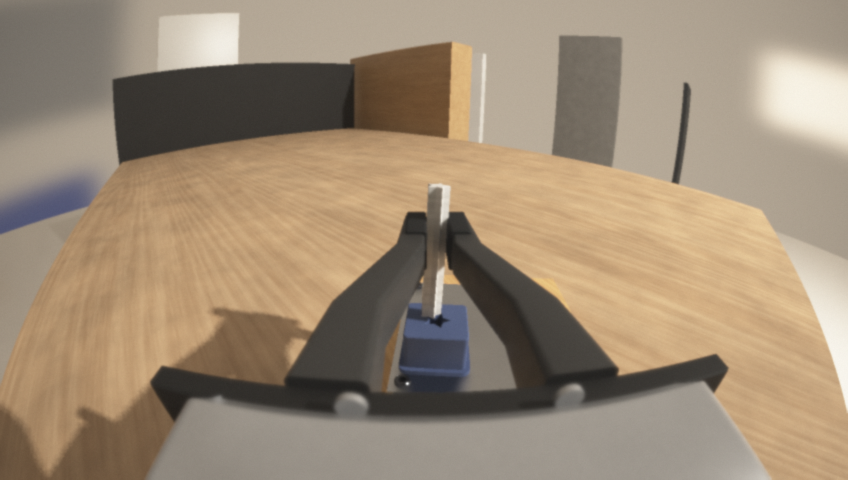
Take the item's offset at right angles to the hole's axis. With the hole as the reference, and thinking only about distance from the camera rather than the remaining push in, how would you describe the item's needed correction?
Closer to the camera
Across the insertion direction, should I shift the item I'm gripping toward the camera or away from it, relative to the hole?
I should shift it toward the camera.
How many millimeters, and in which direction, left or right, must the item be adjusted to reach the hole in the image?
2.9 mm, right
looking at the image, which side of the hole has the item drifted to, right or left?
left
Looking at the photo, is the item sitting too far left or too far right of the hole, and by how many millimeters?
Too far left, 2.9 mm
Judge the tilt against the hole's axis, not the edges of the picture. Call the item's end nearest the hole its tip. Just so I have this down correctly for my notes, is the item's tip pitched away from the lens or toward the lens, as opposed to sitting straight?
Toward
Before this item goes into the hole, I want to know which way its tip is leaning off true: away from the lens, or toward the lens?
Toward the lens
